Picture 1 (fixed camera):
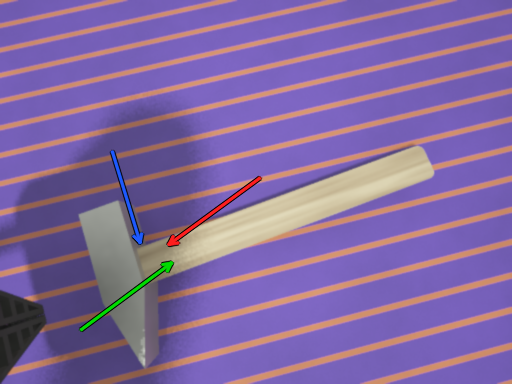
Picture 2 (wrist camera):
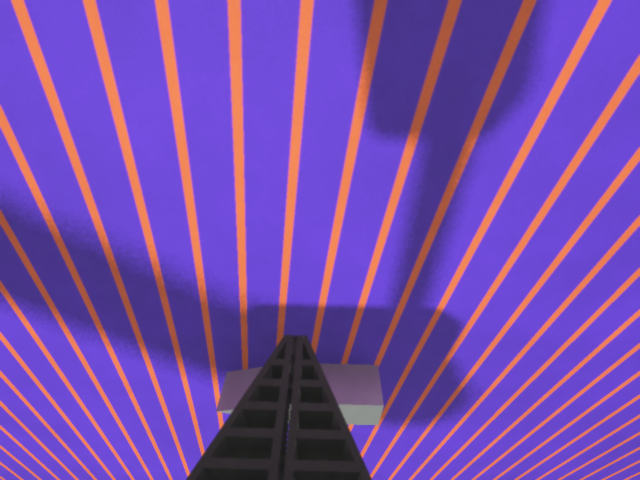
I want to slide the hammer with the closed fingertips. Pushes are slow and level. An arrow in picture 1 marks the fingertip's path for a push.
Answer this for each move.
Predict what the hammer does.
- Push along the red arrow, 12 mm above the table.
It slides, and turns clockwise by about 15° (seen from above).
